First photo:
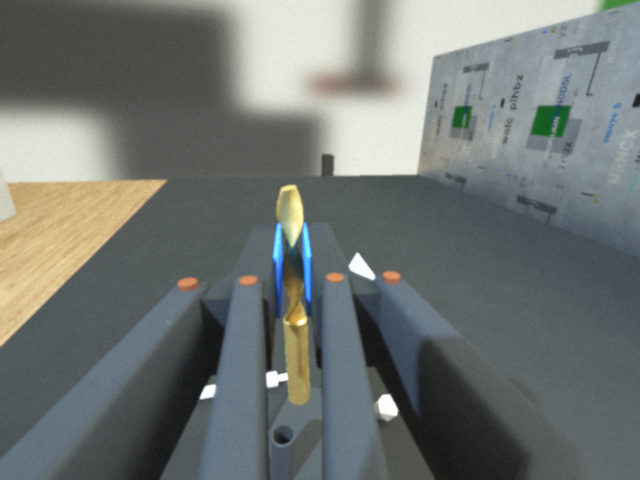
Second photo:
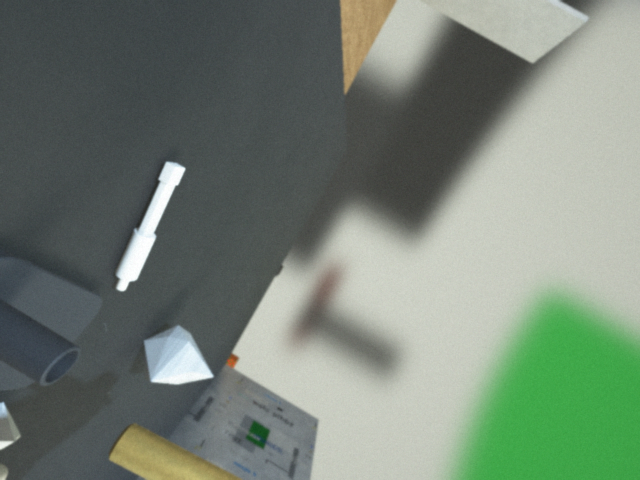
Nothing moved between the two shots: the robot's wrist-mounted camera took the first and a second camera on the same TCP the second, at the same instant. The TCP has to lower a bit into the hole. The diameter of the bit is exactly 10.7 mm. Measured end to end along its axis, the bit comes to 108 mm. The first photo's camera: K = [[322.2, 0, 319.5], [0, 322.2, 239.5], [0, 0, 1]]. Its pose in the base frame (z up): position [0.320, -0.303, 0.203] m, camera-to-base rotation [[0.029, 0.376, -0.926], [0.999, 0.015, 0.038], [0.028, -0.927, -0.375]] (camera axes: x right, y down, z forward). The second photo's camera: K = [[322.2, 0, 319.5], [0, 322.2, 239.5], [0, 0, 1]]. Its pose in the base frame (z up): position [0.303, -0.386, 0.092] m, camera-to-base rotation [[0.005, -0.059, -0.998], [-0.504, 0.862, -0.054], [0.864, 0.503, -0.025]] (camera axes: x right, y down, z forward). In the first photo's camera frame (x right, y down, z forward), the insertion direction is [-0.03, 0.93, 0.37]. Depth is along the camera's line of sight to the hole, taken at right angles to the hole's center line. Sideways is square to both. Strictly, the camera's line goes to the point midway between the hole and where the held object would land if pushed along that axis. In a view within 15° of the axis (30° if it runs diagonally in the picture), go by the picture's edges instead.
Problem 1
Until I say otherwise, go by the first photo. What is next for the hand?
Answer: Swing the bit's rear end 2° right, pivoting on its leading end. Move the bit 8.7 mm left and 2.2 mm away from the camera. Then push it straight in.
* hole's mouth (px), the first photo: [283, 434]
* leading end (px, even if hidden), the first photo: [299, 397]
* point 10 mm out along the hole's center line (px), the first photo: [282, 421]
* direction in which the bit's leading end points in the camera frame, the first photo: [0.02, 0.94, 0.35]
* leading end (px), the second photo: [119, 439]
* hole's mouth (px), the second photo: [62, 366]
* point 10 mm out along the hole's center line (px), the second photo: [88, 382]
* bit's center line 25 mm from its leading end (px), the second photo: [190, 476]
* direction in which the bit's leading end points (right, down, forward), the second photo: [-0.88, -0.47, -0.01]
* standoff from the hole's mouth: 28.7 mm
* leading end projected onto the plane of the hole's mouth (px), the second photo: [43, 392]
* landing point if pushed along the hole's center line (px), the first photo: [299, 437]

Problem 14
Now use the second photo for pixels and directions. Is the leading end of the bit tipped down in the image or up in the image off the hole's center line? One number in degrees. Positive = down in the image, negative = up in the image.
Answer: 3

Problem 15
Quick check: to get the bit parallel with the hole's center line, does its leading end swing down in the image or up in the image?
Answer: up
